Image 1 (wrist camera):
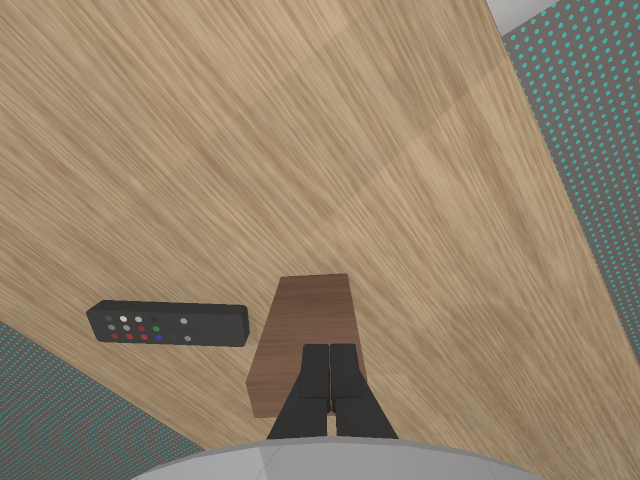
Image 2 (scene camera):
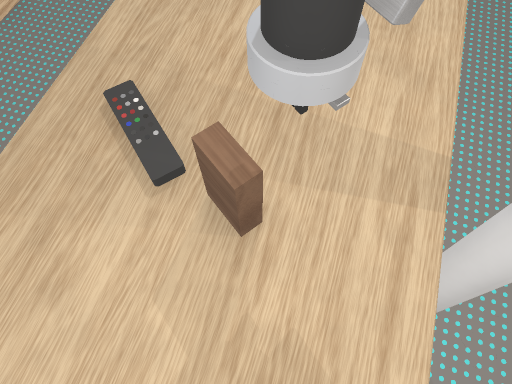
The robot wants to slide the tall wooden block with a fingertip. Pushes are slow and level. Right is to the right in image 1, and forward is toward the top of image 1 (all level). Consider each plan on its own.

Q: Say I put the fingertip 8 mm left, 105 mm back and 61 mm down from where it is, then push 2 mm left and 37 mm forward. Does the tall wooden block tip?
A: Yes

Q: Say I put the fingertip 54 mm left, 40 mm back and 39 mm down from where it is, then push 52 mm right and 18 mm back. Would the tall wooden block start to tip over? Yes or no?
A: Yes
